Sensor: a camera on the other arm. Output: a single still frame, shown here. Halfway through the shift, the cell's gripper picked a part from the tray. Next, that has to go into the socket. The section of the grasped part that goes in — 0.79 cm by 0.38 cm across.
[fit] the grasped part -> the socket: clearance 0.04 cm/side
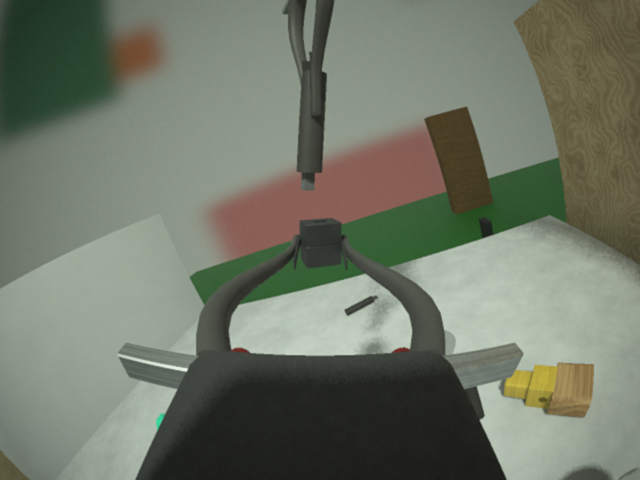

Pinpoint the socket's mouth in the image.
(319, 221)
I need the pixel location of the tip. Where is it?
(308, 190)
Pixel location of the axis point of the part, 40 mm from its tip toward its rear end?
(311, 121)
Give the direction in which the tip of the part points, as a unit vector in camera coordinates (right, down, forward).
[-0.05, 0.97, 0.24]
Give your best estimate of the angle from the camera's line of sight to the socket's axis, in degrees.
79°
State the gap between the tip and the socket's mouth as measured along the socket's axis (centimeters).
1.65 cm
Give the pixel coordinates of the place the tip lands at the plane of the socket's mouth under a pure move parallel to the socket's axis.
(309, 218)
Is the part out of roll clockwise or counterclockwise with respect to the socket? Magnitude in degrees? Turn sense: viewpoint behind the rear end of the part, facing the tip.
Hard to tell from this view: probably between 23° clockwise and 11° counterclockwise. A closer look or another angle would help.
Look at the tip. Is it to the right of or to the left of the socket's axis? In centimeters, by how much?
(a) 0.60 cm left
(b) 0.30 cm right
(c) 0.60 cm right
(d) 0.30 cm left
a
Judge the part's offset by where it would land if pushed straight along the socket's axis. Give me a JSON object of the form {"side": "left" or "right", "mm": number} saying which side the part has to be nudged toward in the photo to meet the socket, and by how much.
{"side": "right", "mm": 6.0}
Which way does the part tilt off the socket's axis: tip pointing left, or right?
Left
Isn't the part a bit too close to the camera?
No
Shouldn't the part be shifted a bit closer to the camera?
Yes
